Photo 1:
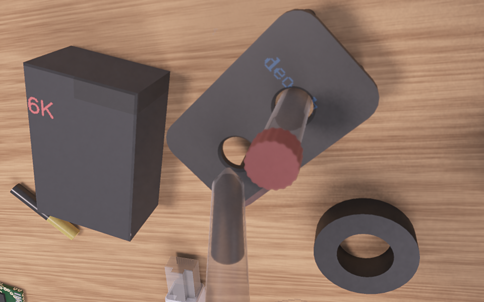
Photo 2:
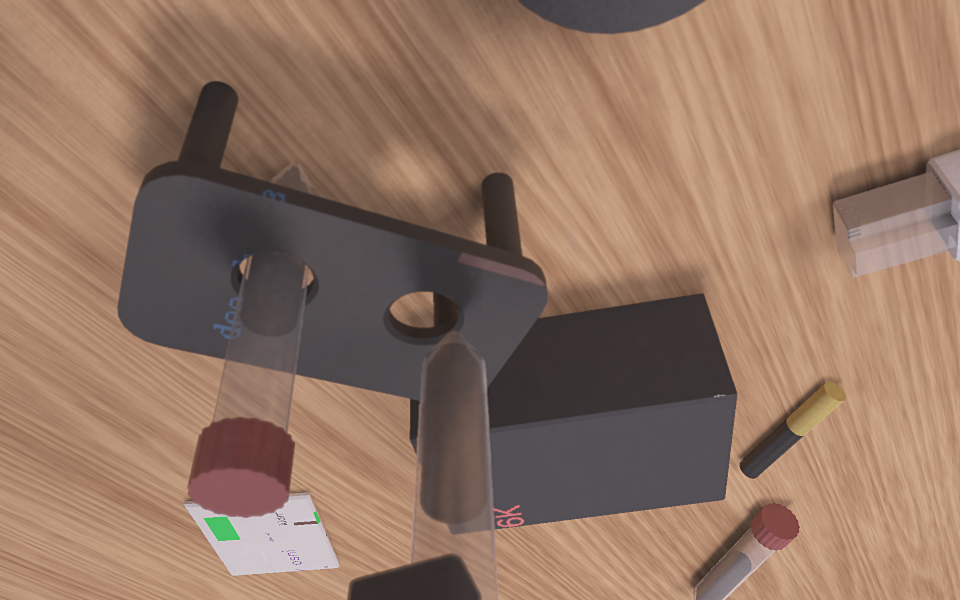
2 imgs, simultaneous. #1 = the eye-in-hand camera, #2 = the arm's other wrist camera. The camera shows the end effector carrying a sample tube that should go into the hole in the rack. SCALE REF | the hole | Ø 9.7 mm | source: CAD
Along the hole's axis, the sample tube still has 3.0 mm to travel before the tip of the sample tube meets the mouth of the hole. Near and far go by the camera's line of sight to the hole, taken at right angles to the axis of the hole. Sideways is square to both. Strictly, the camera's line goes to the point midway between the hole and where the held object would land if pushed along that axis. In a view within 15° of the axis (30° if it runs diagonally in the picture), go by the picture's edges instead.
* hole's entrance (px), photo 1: x=237, y=154
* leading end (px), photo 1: x=228, y=170
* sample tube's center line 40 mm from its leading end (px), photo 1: x=227, y=292
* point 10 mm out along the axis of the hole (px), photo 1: x=227, y=172
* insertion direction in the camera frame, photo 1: [0.24, -0.44, 0.86]
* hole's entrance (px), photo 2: x=423, y=319
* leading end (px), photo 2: x=454, y=337
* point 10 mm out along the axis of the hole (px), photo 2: x=424, y=377
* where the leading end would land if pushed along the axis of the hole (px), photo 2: x=453, y=320
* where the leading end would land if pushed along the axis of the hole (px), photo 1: x=231, y=165

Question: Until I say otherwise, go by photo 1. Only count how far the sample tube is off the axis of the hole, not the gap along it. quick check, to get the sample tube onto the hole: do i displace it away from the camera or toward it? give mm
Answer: toward the camera, 4.1 mm

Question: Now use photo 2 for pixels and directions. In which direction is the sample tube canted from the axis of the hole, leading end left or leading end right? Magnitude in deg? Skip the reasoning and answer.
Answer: right, 2 degrees

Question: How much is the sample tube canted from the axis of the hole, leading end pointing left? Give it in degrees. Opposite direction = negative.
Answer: -2
